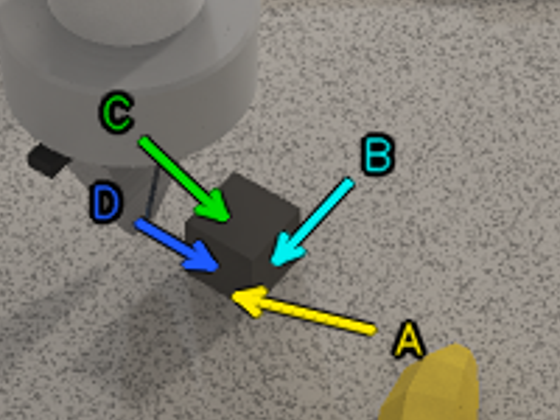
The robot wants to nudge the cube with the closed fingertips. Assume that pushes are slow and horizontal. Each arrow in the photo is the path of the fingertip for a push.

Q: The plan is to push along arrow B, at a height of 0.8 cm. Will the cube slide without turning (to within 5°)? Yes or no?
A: No
